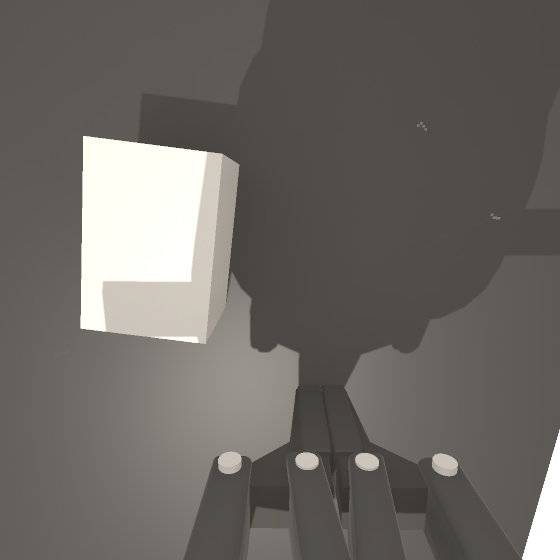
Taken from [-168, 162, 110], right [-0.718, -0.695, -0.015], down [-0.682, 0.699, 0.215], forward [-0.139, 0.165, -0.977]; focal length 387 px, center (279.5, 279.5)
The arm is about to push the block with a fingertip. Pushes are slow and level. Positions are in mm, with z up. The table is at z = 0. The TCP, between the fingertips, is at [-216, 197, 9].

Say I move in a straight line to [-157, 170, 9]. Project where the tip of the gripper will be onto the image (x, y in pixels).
[231, 185]

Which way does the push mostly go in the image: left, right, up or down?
up

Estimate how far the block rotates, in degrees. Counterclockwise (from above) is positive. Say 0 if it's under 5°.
18
